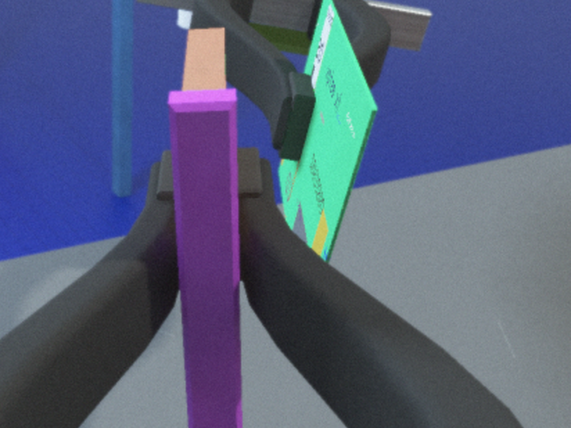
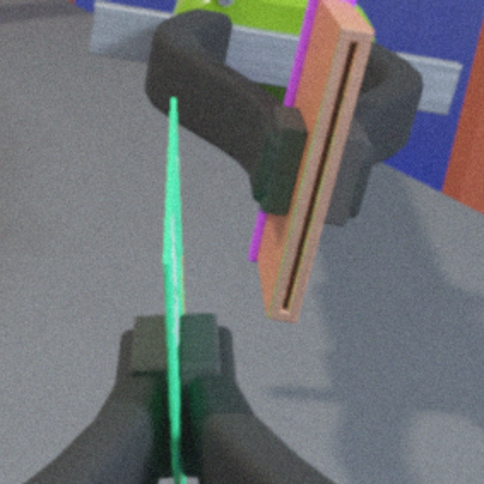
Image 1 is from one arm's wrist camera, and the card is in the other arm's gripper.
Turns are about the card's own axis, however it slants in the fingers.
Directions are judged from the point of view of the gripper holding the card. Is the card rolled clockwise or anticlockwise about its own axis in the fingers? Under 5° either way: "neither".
neither
